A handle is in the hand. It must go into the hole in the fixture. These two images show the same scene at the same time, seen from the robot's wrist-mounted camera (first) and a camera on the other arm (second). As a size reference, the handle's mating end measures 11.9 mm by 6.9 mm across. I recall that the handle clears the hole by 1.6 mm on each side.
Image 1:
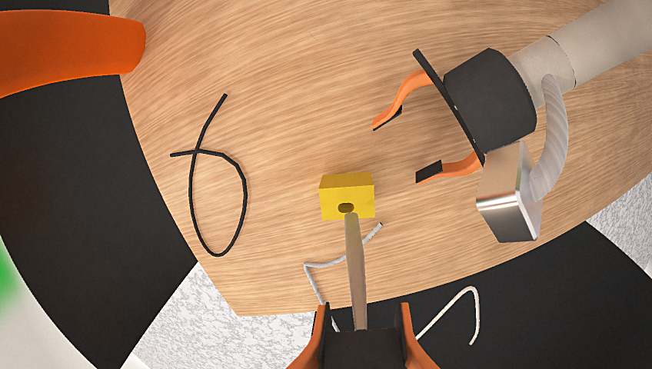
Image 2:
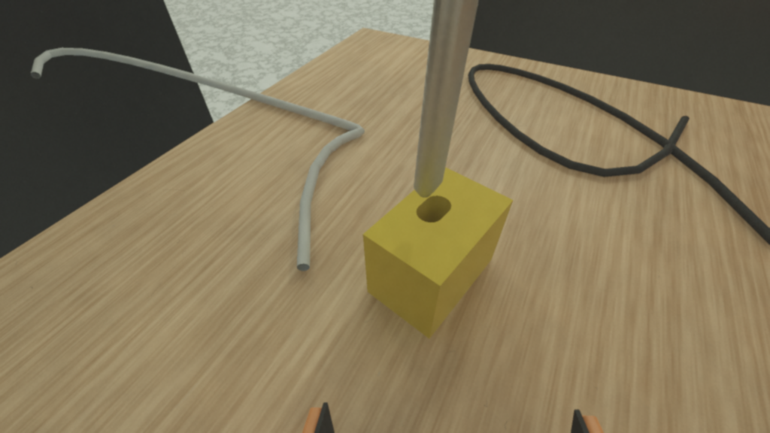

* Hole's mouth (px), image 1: (346, 207)
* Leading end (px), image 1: (351, 214)
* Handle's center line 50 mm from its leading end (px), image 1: (354, 244)
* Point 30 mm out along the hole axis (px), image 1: (345, 224)
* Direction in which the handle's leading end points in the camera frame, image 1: [0.05, -0.30, 0.95]
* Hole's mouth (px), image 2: (433, 208)
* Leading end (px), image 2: (427, 190)
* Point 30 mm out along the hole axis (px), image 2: (443, 141)
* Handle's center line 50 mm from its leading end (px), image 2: (449, 44)
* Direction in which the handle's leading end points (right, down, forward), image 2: [-0.01, 0.63, 0.78]
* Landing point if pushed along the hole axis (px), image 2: (424, 213)
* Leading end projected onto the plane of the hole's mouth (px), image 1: (350, 208)
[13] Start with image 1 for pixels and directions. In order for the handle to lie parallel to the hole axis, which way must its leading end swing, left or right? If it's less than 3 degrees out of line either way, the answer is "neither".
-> neither
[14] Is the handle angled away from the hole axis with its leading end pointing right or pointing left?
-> Left
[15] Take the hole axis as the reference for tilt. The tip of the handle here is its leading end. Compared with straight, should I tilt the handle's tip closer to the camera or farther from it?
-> Closer to the camera.
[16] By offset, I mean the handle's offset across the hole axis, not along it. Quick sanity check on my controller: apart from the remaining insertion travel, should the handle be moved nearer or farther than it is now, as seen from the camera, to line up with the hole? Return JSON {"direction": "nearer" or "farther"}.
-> {"direction": "nearer"}
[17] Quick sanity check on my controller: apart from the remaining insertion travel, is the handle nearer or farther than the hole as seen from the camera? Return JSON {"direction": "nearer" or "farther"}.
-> {"direction": "farther"}
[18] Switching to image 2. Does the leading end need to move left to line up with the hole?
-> No
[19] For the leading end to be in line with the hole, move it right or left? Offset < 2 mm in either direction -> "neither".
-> Right
